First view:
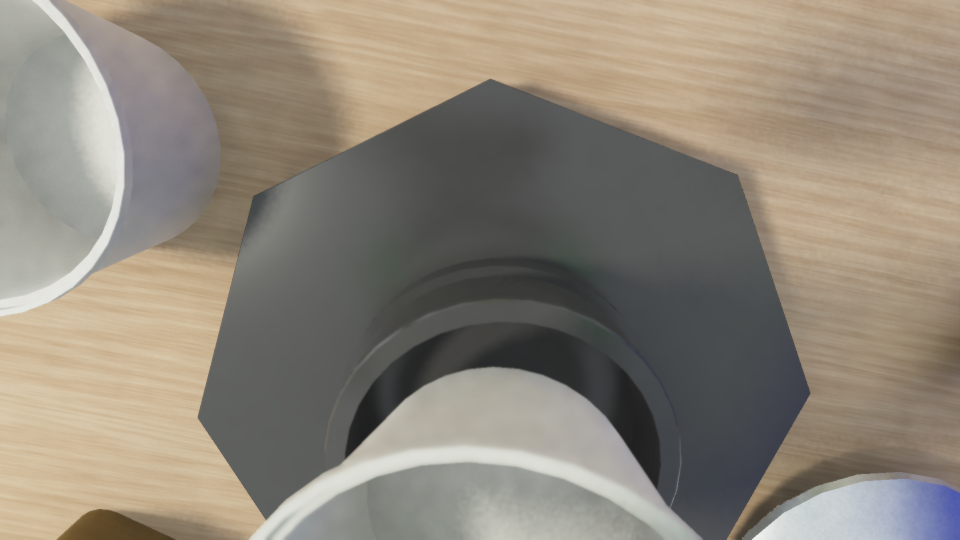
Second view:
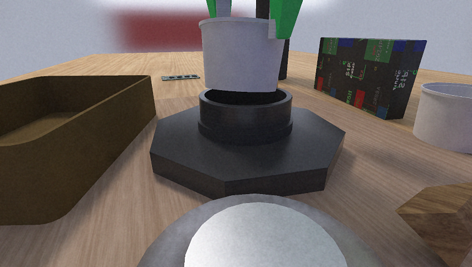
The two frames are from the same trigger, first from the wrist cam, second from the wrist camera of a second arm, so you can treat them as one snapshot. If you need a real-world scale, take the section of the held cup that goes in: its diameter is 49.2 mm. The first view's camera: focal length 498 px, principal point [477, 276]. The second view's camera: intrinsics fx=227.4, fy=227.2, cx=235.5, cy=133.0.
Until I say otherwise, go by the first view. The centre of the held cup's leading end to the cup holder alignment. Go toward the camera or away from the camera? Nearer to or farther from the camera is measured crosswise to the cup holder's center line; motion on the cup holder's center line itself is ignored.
Toward

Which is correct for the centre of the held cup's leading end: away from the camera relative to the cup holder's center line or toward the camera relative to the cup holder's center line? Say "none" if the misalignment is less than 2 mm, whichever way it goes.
Away

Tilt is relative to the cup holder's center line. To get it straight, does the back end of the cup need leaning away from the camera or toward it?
Away from the camera

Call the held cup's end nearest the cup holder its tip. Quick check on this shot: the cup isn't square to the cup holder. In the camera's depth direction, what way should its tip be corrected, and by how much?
Toward the camera, 7°

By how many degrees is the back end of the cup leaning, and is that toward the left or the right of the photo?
5°, toward the left.

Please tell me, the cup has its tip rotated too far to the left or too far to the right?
Too far to the right.

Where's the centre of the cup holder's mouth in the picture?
[502, 471]

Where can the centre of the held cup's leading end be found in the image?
[498, 501]

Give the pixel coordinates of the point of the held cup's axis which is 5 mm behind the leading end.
[496, 518]

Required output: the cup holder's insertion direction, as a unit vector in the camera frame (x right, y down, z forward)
[0.00, -0.24, 0.97]

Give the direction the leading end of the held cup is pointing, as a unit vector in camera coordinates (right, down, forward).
[0.09, -0.12, 0.99]

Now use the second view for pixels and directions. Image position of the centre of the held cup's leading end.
[240, 88]

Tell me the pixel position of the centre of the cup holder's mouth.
[245, 93]

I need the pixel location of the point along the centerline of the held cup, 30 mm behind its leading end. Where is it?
[243, 42]

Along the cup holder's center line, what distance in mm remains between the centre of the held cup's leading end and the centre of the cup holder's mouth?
3.9 mm

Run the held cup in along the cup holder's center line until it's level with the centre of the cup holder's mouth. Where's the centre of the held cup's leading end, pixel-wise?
[240, 93]

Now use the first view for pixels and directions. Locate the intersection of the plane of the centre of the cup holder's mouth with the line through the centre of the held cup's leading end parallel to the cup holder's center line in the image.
[497, 486]

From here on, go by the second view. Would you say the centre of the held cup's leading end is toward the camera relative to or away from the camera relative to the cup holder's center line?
Toward

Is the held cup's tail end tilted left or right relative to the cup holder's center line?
Right
